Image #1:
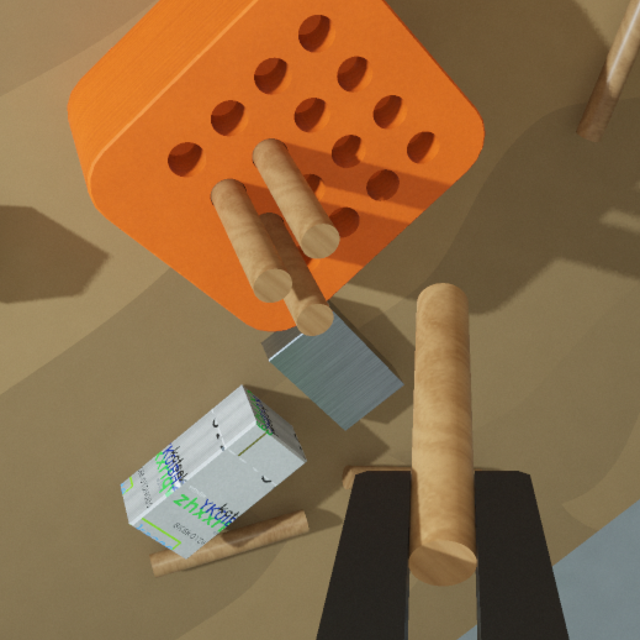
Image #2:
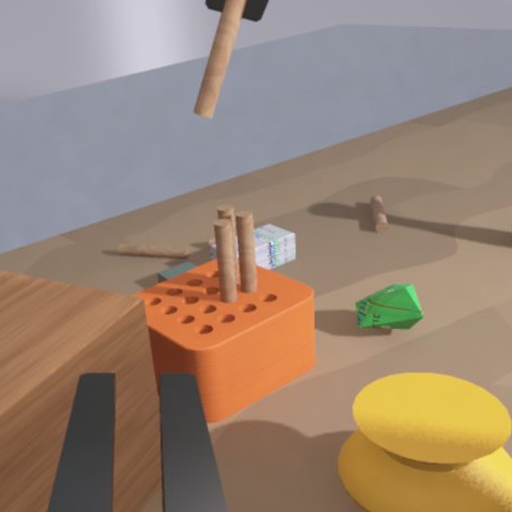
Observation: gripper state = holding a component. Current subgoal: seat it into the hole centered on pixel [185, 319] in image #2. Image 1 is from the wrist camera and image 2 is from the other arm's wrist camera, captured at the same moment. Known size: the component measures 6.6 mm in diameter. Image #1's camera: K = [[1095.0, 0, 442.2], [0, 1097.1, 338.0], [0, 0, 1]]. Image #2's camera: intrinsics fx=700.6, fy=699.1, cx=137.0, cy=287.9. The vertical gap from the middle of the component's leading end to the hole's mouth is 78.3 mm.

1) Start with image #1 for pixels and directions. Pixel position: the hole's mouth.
(354, 74)
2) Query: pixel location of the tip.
(442, 304)
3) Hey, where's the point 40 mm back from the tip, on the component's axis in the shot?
(442, 543)
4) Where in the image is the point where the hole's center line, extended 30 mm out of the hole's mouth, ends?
(411, 142)
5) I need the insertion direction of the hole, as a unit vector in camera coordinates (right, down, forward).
[-0.37, -0.55, 0.75]
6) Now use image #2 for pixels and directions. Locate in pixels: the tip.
(202, 114)
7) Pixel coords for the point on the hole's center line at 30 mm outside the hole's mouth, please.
(177, 248)
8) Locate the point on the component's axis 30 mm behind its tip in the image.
(230, 20)
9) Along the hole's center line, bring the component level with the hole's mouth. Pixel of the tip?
(221, 318)
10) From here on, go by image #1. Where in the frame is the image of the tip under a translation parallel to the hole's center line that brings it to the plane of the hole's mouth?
(282, 74)
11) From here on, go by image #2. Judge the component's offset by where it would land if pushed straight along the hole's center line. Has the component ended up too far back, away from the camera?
No
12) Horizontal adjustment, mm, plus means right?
-13.5 mm
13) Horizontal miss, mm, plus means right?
13.5 mm
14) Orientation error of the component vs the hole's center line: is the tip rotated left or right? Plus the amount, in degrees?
left, 22 degrees
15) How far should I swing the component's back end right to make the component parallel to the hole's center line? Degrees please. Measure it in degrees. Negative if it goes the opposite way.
-22
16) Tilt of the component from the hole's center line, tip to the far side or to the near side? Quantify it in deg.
near side, 1 degree
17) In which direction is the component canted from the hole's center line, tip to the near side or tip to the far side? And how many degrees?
near side, 1 degree
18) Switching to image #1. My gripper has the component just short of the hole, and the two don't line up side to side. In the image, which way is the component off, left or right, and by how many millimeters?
Left, 13.5 mm
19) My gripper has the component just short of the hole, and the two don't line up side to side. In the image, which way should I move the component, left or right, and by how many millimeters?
Right, 13.5 mm
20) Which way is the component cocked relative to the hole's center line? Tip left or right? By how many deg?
right, 22 degrees
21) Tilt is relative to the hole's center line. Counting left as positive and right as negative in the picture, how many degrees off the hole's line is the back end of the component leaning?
22°
